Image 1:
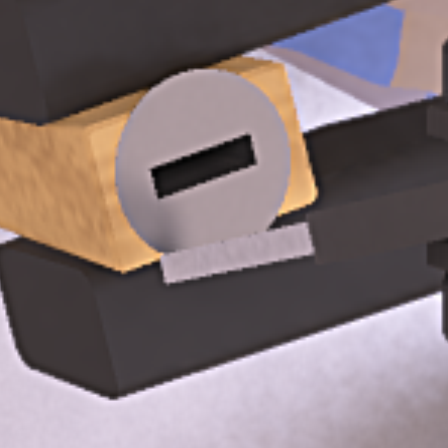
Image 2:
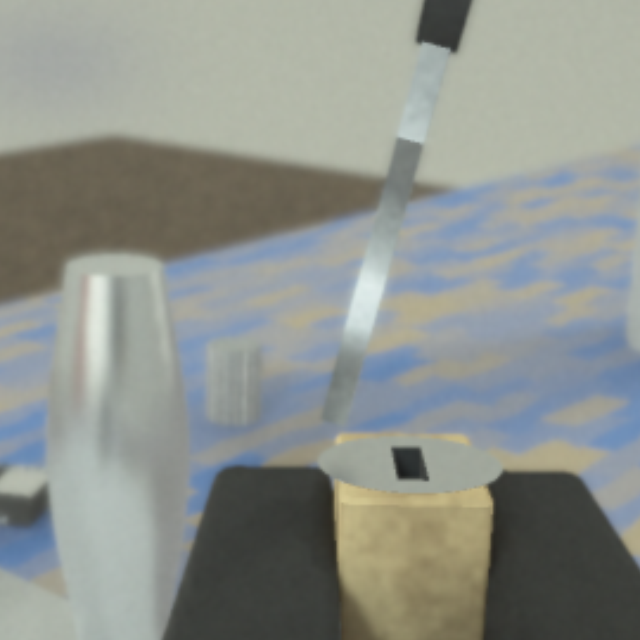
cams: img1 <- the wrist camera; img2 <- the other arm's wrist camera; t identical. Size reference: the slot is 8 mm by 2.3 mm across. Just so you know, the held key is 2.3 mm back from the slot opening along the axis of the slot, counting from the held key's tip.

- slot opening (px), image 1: (203, 166)
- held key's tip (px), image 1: (192, 262)
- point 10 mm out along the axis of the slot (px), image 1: (269, 183)
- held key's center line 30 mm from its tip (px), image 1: (417, 214)
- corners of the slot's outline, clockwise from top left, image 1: (149, 168), (249, 133), (257, 163), (157, 199)
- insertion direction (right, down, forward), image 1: [-0.40, 0.01, 0.92]
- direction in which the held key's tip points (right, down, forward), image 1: [-0.41, 0.24, 0.88]
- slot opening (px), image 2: (409, 463)
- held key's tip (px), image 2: (334, 418)
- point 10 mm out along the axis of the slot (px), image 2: (415, 331)
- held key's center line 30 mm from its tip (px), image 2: (445, 17)
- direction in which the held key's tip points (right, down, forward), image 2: [-0.23, 0.88, 0.41]
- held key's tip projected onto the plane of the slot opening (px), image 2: (333, 447)
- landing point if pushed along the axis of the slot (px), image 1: (177, 257)

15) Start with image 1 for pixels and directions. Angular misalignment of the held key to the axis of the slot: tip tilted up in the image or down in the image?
down

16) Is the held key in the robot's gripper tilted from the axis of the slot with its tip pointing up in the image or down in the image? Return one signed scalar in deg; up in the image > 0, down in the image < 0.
-13

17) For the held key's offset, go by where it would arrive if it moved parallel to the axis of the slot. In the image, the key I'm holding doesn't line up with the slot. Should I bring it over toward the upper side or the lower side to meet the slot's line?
upper

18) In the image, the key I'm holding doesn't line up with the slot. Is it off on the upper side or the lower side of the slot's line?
lower

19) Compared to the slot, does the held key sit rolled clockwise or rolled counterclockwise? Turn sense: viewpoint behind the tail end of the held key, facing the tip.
clockwise

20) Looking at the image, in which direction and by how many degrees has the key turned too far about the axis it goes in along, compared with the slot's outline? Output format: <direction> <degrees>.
clockwise 7

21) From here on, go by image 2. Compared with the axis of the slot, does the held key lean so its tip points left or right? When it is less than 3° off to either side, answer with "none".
left

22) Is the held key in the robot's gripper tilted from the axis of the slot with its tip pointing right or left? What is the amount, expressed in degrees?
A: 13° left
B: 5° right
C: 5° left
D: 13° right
A
